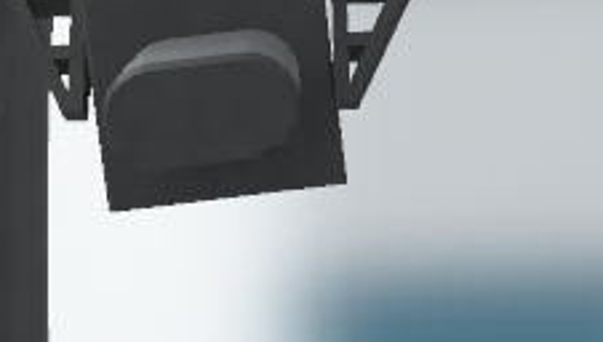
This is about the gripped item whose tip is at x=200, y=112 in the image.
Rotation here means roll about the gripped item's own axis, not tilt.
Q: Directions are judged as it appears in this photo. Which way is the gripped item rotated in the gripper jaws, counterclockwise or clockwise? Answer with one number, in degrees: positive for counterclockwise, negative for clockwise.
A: +4.2

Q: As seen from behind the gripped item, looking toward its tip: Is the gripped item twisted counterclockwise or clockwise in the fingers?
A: clockwise

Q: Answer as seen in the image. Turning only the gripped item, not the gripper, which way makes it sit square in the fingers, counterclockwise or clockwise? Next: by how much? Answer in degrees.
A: 4.2° clockwise

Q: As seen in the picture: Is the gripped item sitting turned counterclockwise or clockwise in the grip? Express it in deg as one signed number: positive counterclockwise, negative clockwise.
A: +4.2
